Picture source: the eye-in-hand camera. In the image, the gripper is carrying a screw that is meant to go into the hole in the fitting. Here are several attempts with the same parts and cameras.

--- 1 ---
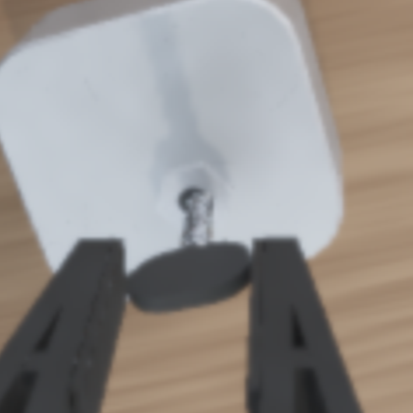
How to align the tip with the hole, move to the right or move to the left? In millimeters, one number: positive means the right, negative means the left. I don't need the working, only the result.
-1.2
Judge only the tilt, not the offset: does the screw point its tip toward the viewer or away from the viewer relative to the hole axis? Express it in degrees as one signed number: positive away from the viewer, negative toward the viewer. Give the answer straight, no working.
-1
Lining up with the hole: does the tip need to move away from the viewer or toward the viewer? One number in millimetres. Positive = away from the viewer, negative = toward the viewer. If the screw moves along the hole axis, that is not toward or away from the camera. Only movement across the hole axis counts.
-0.2
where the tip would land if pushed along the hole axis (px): [201, 205]
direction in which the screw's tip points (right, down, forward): [-0.02, -0.38, 0.92]

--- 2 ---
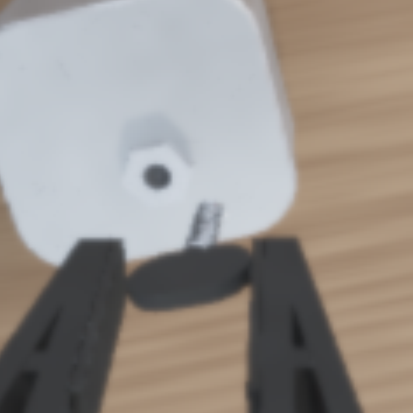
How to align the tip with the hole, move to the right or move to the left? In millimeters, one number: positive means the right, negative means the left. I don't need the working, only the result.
-8.1
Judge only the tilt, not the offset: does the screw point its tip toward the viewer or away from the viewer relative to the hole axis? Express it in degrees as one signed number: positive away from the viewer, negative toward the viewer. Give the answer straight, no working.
2
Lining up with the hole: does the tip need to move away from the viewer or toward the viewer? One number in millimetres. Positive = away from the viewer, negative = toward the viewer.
1.9
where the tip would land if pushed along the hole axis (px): [215, 175]
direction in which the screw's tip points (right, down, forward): [0.06, -0.34, 0.94]
